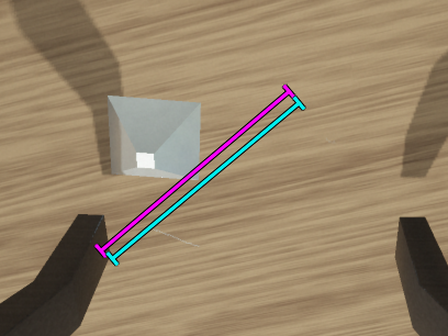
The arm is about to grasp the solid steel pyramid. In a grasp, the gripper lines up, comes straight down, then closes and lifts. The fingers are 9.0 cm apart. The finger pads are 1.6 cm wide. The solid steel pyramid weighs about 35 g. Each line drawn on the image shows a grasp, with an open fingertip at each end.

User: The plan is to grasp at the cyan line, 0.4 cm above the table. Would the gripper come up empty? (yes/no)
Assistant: yes
